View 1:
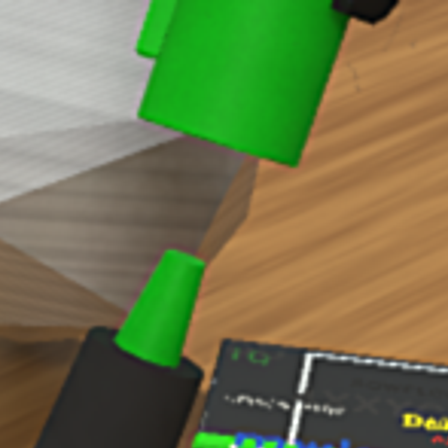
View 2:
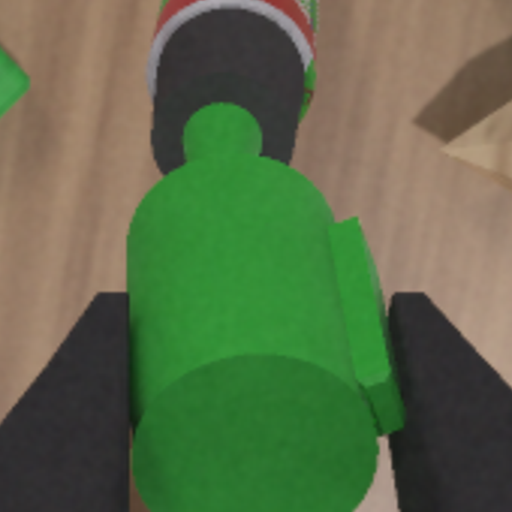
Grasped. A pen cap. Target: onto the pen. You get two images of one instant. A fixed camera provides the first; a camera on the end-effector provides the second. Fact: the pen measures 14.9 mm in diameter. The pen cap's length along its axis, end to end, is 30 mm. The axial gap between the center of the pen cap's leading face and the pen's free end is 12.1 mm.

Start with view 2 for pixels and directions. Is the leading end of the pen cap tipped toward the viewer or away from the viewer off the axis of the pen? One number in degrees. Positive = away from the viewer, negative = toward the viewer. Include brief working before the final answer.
If it were straight, the pen cap would be seen about 25° from end-on
It's seen about 30° from end-on
Its tail end leans 30 - 25 = 5° away from the viewer, so its leading end points toward the viewer
Answer: -5
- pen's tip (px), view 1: [186, 257]
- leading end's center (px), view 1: [216, 142]
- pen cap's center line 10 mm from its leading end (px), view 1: [249, 49]
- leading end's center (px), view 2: [232, 246]
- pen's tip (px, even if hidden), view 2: [216, 187]
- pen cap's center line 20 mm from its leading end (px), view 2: [246, 378]
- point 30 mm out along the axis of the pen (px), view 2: [196, 342]
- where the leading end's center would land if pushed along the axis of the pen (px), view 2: [238, 188]
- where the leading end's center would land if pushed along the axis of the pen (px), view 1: [171, 250]
